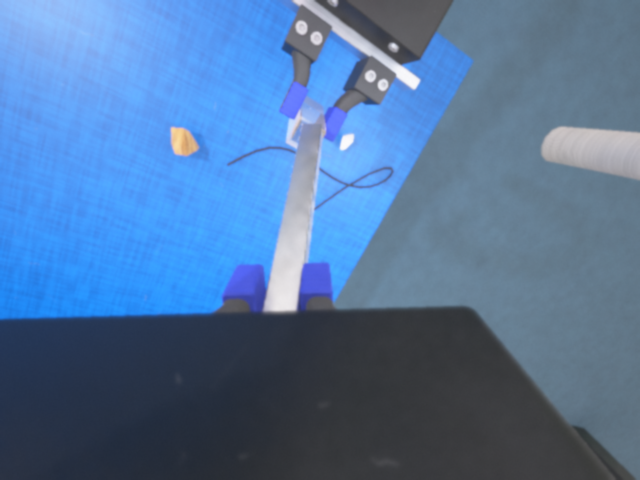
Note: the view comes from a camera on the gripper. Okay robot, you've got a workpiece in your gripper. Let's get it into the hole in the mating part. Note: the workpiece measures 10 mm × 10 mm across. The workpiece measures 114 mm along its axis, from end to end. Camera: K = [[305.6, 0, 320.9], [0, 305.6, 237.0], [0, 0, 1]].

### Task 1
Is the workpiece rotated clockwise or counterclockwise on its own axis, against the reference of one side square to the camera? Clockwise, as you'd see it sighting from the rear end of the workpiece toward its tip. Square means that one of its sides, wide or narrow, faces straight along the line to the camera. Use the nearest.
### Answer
counterclockwise

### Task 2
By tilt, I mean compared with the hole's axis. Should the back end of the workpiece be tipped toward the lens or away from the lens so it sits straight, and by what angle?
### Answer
Toward the lens, 9°

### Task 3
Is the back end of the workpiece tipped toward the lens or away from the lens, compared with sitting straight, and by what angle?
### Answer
Away from the lens, 9°

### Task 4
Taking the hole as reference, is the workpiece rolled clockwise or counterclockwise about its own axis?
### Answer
counterclockwise

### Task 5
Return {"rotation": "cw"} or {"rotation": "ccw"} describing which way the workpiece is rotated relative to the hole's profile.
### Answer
{"rotation": "ccw"}

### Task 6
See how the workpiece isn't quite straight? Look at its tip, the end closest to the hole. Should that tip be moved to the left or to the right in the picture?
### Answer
Left

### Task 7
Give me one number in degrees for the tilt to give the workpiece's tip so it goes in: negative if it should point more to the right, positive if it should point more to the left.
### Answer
+5°

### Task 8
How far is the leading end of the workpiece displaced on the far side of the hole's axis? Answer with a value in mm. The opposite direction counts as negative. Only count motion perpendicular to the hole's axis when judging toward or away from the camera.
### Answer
-3.7

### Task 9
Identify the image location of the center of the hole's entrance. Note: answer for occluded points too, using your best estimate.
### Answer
(305, 136)

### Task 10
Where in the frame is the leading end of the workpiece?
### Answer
(312, 133)

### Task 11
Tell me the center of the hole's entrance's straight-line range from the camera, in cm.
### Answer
16.6 cm

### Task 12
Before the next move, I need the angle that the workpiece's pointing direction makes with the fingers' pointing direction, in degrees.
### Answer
28

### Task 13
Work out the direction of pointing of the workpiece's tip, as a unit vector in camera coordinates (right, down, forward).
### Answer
[0.07, -0.75, 0.65]

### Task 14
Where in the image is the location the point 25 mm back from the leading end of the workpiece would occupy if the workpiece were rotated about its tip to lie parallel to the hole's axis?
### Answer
(312, 154)

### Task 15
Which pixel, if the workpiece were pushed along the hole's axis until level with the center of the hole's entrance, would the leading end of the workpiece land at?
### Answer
(312, 129)
